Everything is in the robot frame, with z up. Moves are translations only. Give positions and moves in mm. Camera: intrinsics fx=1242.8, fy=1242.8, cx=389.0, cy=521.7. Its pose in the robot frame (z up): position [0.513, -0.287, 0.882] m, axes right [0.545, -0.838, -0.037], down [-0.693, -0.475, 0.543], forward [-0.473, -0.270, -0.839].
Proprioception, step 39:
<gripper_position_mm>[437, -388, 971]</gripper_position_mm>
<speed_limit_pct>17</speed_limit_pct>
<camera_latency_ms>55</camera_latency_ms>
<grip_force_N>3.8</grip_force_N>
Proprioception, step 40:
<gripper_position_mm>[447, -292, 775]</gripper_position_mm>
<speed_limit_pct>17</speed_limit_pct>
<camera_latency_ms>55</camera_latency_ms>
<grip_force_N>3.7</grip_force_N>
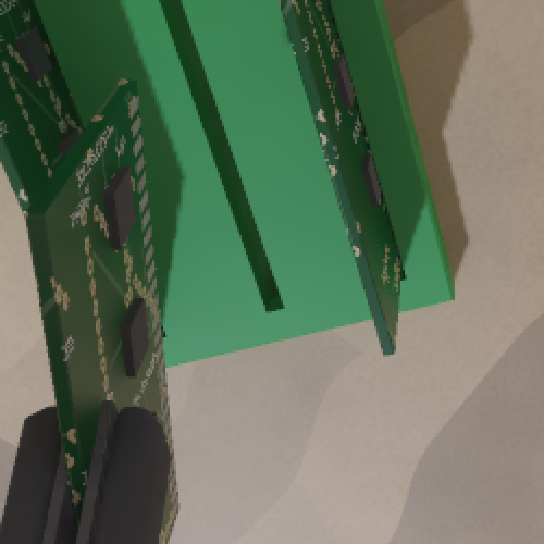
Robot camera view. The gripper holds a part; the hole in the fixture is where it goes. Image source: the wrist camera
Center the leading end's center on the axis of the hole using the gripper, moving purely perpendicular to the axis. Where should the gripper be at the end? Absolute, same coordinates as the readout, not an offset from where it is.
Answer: [452, -289, 775]
